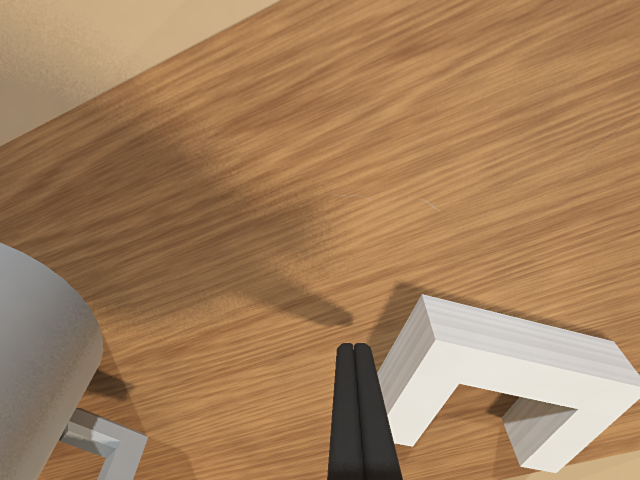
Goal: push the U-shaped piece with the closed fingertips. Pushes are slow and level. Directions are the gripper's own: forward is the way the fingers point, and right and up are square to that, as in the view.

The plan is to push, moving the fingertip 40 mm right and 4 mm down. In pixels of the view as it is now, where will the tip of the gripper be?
[467, 354]

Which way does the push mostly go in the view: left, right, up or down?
right

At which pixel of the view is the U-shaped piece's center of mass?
[501, 380]

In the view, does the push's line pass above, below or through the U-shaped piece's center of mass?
Above it

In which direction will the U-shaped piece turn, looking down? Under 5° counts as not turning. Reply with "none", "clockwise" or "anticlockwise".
clockwise
